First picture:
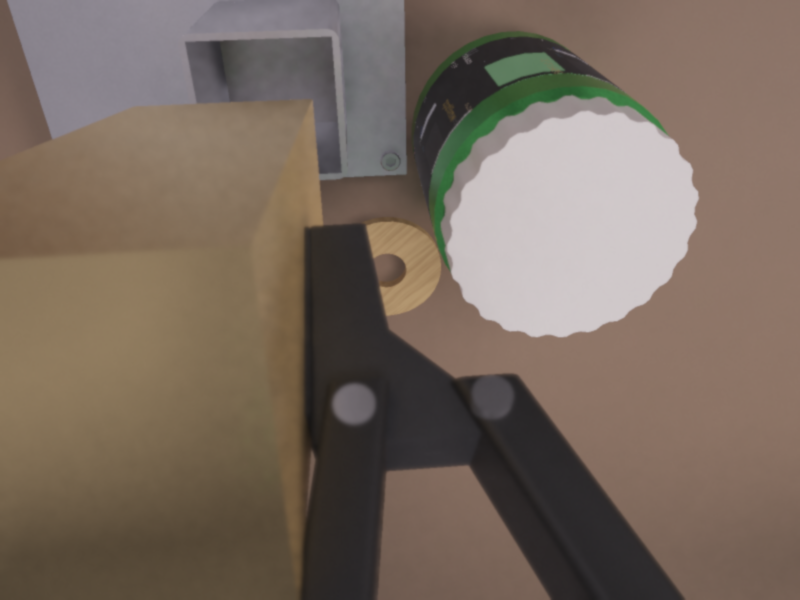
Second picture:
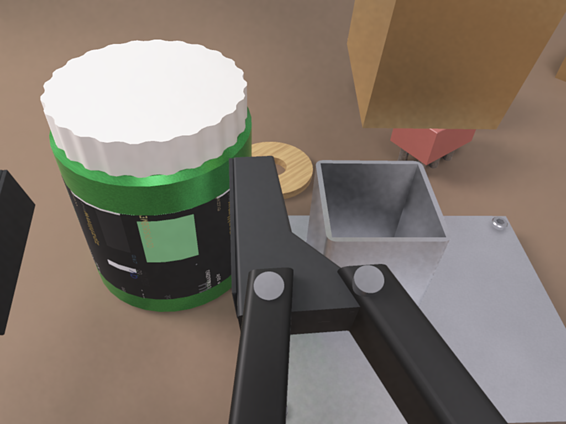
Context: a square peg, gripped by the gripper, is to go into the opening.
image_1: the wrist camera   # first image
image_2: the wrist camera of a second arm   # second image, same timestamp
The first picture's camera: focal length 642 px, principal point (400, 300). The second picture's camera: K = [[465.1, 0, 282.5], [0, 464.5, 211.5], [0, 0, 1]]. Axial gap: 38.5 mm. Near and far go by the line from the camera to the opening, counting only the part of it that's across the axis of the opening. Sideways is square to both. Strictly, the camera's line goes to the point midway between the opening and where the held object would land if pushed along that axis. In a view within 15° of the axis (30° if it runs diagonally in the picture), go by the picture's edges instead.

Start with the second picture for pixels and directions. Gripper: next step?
Tilt the square peg's tail end 3° left and 9° to the far side, pivoting on its tip. Shift the square peg 1.9 mm left and 4.8 mm to the near side. Then push it straight in.
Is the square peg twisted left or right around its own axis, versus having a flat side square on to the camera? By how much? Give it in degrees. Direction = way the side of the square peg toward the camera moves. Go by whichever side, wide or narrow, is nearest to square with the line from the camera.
right, 24°
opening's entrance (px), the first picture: (268, 111)
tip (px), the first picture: (235, 189)
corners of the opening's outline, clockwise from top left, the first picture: (184, 41), (331, 36), (341, 173), (211, 179)
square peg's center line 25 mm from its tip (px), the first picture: (212, 225)
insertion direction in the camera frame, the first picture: [-0.08, -0.55, 0.83]
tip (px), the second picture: (416, 83)
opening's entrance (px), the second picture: (378, 197)
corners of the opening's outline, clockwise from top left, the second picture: (320, 163), (417, 164), (446, 237), (332, 237)
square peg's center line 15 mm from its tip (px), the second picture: (434, 34)
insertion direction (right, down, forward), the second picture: [-0.05, 0.71, 0.71]
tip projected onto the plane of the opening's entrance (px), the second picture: (386, 189)
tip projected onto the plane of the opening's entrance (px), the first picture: (256, 127)
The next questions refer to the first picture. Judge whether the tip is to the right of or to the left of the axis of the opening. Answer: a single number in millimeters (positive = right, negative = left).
-1.6
